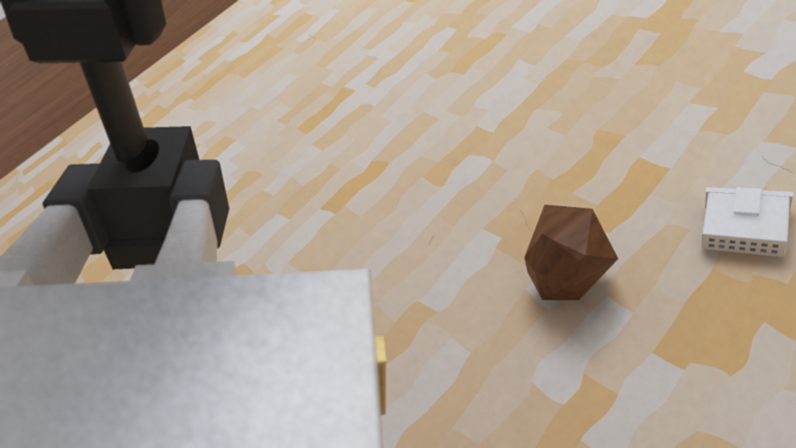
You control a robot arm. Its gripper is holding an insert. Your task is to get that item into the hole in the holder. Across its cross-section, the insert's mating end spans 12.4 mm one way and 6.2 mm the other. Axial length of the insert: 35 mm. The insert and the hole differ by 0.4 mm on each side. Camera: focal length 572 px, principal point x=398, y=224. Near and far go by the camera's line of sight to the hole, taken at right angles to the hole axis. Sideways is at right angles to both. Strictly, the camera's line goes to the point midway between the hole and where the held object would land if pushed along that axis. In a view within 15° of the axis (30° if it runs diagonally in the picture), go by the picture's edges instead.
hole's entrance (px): x=142, y=155
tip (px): x=131, y=148
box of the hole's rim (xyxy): [125, 139, 159, 172]
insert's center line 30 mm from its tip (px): x=85, y=15
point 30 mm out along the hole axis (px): x=98, y=28
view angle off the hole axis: 57.4°
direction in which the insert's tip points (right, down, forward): [-0.01, 0.76, 0.65]
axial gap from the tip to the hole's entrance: 3 mm
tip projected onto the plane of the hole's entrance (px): x=135, y=157
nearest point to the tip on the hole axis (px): x=139, y=146

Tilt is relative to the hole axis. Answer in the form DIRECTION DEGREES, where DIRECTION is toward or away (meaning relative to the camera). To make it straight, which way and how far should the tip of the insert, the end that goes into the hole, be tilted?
away 1.6

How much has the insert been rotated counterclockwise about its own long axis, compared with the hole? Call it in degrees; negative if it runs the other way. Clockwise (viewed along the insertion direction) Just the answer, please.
-0.9

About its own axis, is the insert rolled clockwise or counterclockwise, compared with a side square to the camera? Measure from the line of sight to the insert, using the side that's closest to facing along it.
clockwise
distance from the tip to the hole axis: 2 mm
